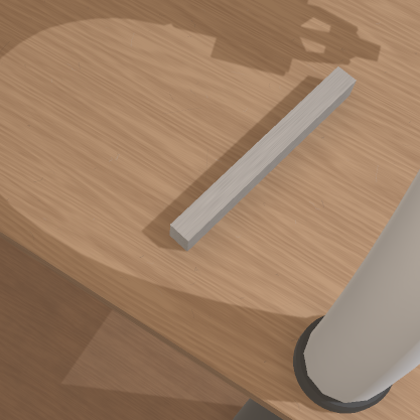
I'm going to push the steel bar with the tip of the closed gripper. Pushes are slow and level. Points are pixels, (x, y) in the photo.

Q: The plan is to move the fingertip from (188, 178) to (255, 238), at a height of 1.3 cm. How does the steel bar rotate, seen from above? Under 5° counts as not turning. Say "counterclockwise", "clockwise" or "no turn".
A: counterclockwise
